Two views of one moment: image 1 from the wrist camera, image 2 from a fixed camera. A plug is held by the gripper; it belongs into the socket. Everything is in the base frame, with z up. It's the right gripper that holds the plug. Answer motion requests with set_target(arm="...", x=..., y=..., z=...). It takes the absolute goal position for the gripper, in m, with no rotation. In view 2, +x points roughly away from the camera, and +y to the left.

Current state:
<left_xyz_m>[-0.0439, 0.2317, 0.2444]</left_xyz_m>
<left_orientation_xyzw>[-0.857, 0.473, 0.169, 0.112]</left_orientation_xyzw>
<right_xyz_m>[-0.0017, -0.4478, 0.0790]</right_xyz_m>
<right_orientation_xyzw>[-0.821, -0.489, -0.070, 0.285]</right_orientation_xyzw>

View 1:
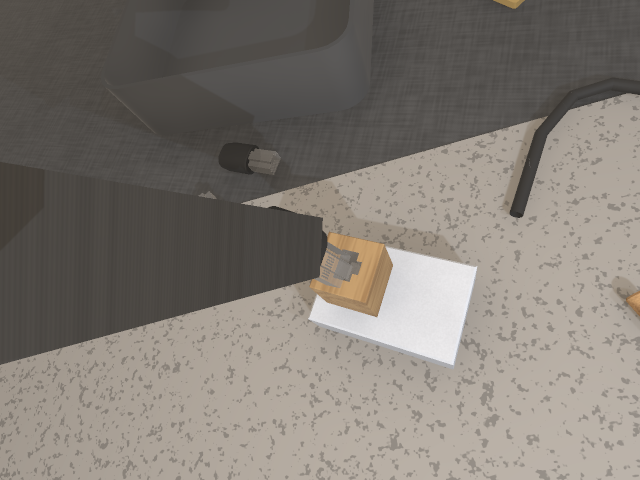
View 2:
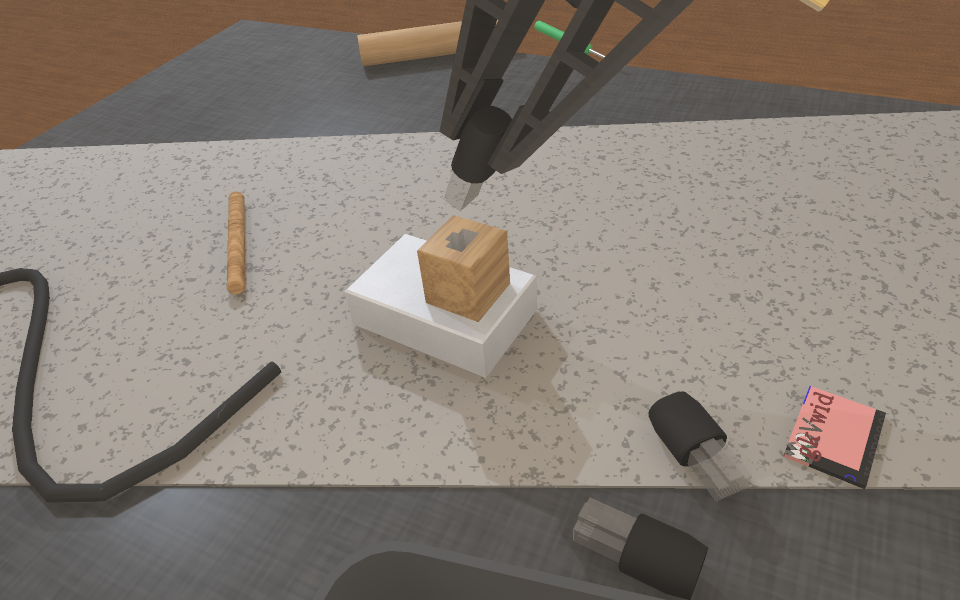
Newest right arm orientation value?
[-0.821, -0.489, -0.070, 0.285]
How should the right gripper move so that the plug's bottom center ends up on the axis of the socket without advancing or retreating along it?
set_target(arm="right", x=-0.0083, y=-0.4470, z=0.0790)
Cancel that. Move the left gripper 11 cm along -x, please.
set_target(arm="left", x=-0.1539, y=0.2317, z=0.2444)
